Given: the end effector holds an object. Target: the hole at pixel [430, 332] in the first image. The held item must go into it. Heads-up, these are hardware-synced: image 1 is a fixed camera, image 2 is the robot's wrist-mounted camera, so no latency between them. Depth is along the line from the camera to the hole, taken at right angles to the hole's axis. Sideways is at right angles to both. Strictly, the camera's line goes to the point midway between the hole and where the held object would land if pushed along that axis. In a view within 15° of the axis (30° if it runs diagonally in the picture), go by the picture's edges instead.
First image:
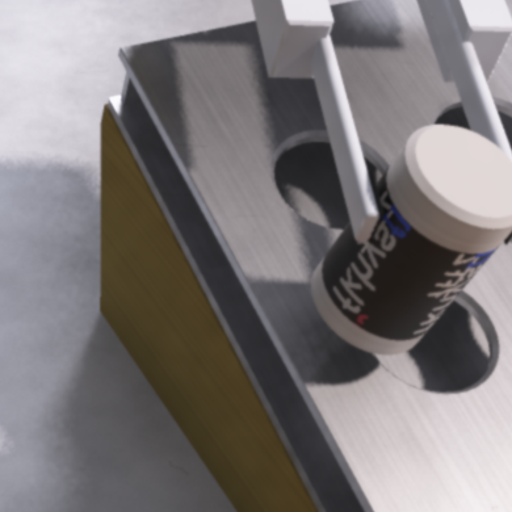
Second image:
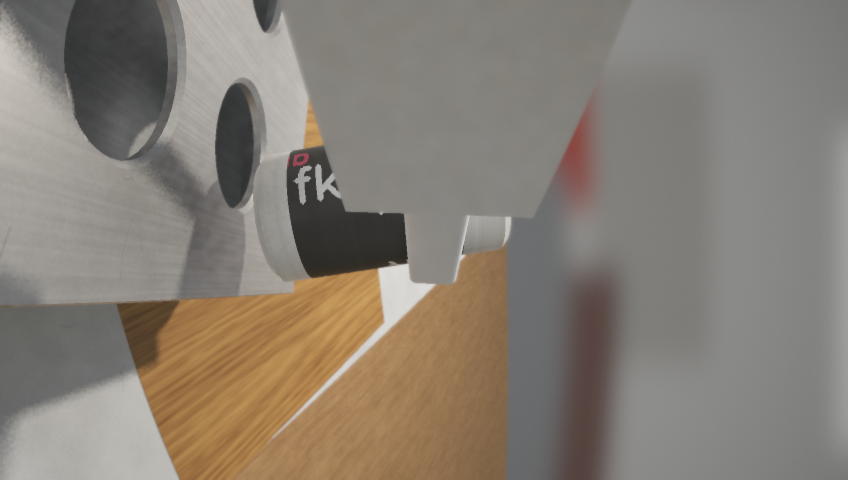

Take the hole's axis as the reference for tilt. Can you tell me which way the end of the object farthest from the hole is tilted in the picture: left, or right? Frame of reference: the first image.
Right
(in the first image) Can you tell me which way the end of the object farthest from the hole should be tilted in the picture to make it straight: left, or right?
Left
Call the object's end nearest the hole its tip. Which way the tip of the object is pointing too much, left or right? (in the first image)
It points too much to the left.
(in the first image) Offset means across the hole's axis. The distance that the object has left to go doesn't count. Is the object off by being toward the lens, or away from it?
Toward the lens, 14.1 mm.
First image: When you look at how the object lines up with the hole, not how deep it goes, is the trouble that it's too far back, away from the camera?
No
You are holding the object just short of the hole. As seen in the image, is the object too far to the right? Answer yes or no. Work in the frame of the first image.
No
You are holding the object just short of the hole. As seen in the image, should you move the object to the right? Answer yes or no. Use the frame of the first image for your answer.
Yes
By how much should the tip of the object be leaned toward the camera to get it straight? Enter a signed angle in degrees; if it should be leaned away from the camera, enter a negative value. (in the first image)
-7.9°
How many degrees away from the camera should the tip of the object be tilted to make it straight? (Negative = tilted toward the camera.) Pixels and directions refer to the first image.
7.9°
